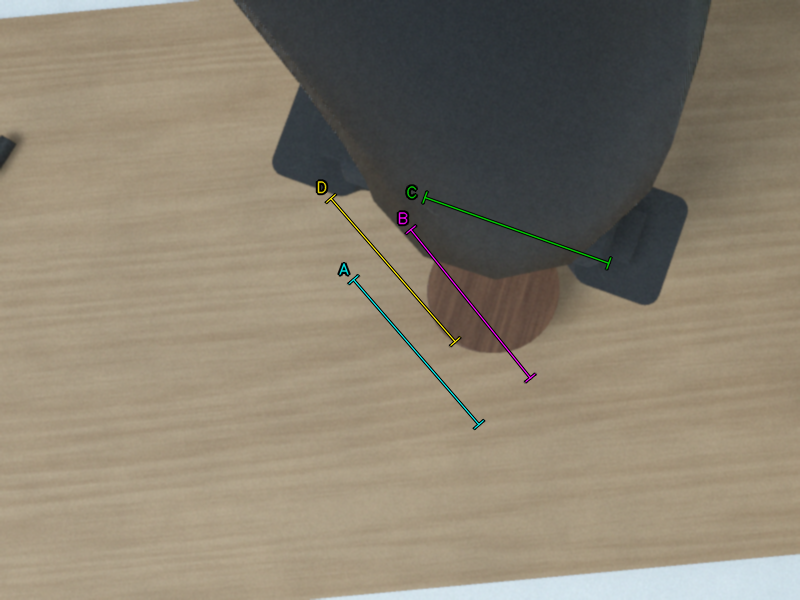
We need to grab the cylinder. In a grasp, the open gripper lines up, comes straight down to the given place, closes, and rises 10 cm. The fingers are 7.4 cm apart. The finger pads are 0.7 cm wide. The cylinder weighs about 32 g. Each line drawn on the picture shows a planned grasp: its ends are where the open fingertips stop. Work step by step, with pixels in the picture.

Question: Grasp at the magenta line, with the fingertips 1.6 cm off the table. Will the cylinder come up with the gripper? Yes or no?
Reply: Open fingertips: [410, 229] and [530, 378]
Way in: clear.
The fingers overlap it by 1.2 cm from their tips.
Width at the pads: 4.7 cm
Once gripped, the pads press on it about 10° from head-on.
Weight: about 32 g
Center of mass: [490, 289], 1.0 cm horizontally from the middle of where it's gripped
The pads can hold that.
Answer: Yes
